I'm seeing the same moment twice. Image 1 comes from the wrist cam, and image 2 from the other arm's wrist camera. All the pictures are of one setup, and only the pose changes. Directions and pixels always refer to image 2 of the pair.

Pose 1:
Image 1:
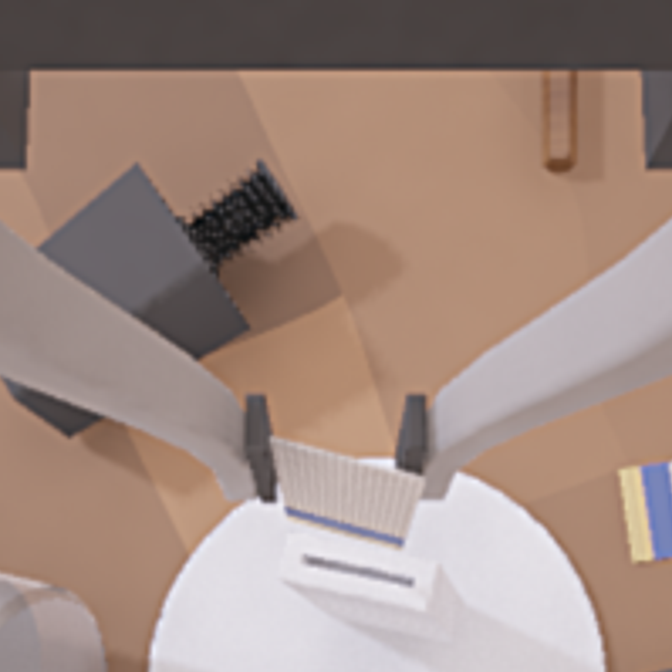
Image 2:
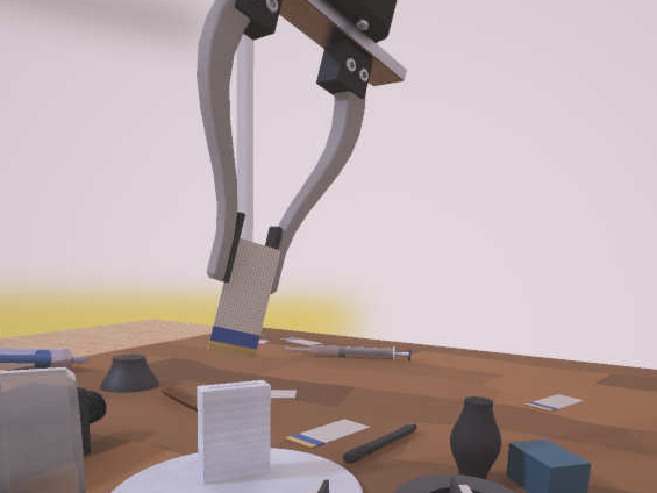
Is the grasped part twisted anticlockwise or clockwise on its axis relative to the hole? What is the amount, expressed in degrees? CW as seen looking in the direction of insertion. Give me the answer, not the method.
1 degree clockwise

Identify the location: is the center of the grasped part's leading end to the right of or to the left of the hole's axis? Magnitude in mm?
1 mm left

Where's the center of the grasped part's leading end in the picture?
(231, 354)

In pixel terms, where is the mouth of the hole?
(234, 385)

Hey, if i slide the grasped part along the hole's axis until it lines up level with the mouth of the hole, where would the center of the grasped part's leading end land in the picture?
(231, 383)

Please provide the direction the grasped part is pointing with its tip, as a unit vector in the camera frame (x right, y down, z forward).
[-0.24, 0.97, 0.03]

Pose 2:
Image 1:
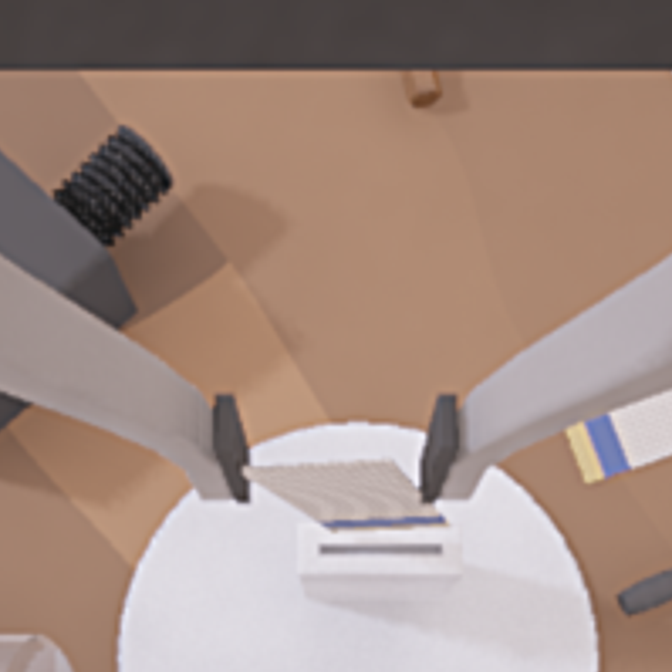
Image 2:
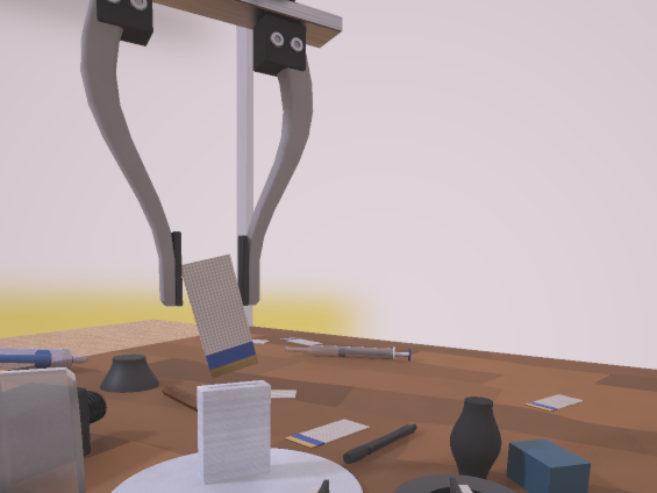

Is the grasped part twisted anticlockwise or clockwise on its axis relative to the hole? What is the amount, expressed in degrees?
0 degrees

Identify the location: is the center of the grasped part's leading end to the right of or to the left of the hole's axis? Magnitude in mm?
0 mm

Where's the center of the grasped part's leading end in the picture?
(235, 370)

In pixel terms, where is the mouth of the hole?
(234, 385)

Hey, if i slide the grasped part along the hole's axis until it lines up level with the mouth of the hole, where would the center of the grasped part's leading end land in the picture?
(235, 383)

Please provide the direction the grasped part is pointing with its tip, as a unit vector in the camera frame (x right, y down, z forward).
[0.17, 0.94, 0.30]

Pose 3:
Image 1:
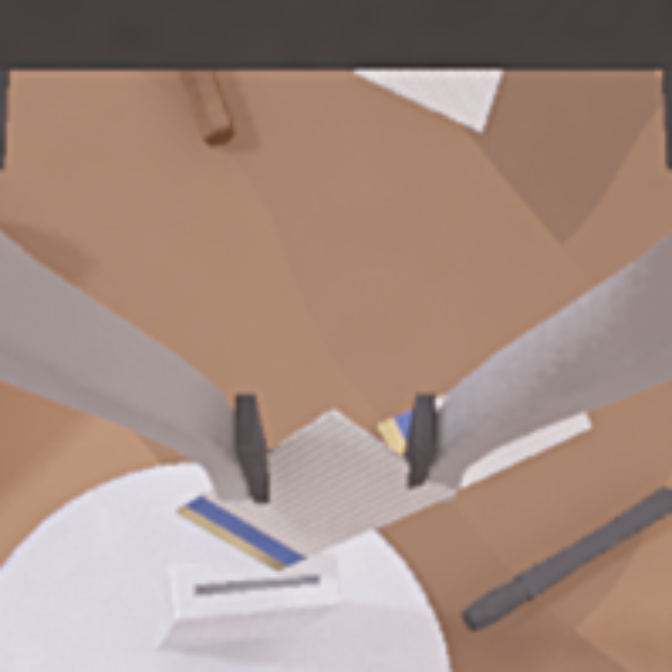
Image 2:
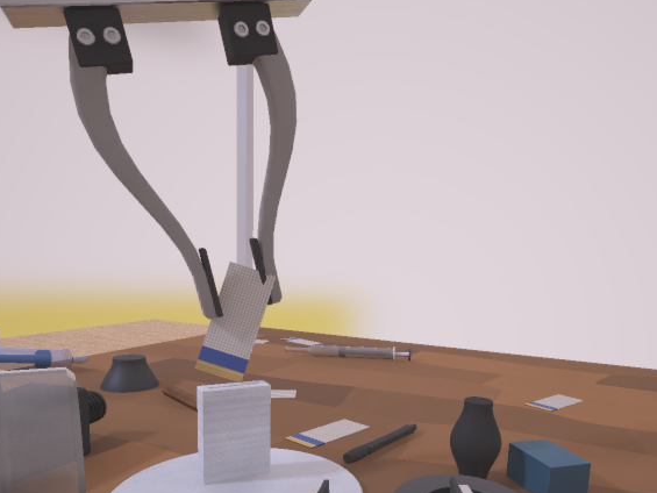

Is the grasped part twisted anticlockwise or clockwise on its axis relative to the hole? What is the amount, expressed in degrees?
30 degrees clockwise

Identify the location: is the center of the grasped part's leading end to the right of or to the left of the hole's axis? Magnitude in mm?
6 mm left

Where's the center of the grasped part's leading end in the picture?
(218, 375)

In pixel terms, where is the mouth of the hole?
(234, 385)

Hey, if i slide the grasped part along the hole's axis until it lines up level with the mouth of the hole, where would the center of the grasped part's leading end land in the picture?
(218, 382)

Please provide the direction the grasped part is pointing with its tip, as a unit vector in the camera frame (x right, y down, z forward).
[-0.31, 0.95, -0.01]
